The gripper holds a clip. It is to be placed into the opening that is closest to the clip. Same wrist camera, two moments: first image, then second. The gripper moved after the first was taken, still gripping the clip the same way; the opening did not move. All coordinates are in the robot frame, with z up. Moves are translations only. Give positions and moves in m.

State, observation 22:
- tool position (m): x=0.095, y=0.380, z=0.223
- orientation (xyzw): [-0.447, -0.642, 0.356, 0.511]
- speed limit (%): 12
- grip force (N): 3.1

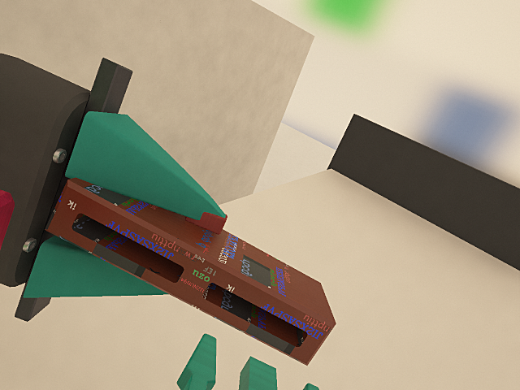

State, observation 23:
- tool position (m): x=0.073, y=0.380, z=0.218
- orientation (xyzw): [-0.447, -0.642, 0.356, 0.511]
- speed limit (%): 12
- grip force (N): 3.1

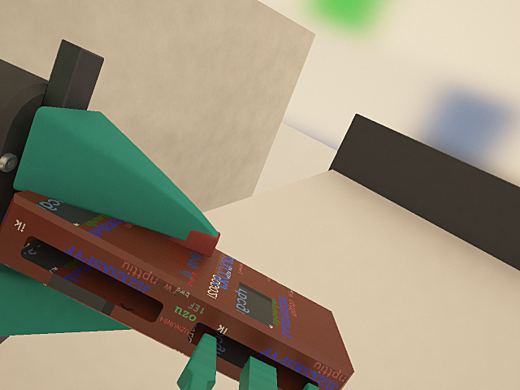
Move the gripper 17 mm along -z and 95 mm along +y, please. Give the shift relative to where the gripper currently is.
x=0.000, y=0.095, z=-0.017
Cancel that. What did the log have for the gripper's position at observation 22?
x=0.095, y=0.380, z=0.223
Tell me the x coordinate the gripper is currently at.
0.073 m
